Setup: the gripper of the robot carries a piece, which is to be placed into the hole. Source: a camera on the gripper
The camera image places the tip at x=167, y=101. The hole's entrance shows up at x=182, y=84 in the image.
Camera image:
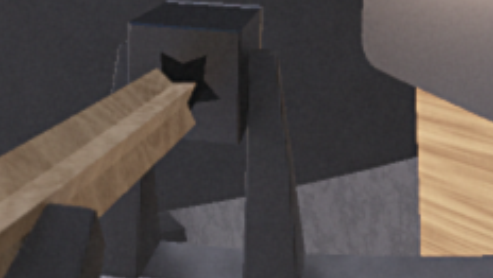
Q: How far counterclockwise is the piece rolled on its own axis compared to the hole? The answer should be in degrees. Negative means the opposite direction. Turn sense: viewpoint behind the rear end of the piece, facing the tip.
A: -17
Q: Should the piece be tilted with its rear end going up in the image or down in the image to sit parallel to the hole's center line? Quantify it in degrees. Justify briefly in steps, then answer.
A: Tip at x=167, y=101
50 mm back along its center line: x=31, y=202
If it were straight, that would be at x=51, y=223
The difference has a component of 18.1 px up in the image
At about 9.11 px/mm, that's 18.1 / 9.11 = 2.0 mm
Its rear end leans asin(2.0 / 50) = 2° that way, so its tip points down in the image
So: down, 2 degrees
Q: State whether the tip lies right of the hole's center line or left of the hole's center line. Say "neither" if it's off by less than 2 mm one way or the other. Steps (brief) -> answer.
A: Tip at x=167, y=101, hole at x=182, y=84
Gap along the axis ≈ 11.2 mm
Pushed straight in, it lands at x=182, y=85
Its miss has a component of 0.0 px right
Scale that way ≈ 5.68 px/mm
Offset = 0.0 / 5.68 = 0.0 mm
So: neither
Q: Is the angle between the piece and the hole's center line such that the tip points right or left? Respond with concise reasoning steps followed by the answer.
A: Tip at x=167, y=101
50 mm back along its center line: x=31, y=202
If it were straight, that would be at x=51, y=223
The difference has a component of 19.1 px left
At about 9.4 px/mm, that's 19.1 / 9.4 = 2.0 mm
Its rear end leans asin(2.0 / 50) = 2° that way, so its tip points right
So: right
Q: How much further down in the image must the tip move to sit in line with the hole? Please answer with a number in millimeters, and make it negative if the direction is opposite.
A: -0.1
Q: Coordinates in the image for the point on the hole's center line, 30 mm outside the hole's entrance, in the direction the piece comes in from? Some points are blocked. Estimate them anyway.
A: x=135, y=134
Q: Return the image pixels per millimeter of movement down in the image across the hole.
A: 5.6
